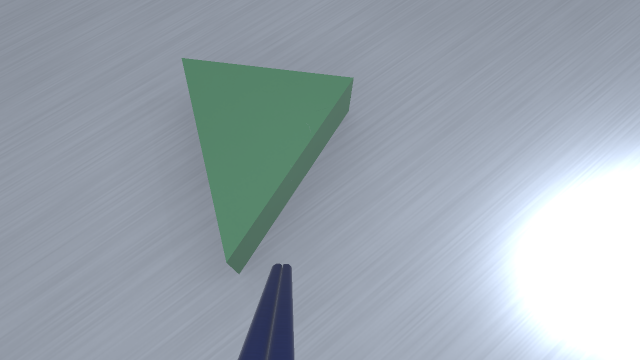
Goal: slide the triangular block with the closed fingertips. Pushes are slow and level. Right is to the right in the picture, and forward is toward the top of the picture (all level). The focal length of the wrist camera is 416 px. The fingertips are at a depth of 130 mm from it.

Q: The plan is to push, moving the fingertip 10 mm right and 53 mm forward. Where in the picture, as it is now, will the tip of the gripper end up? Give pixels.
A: [316, 121]

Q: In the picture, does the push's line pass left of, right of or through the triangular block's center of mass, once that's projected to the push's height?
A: Right of it

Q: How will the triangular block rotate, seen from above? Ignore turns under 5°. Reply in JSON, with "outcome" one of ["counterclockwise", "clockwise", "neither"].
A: {"outcome": "counterclockwise"}
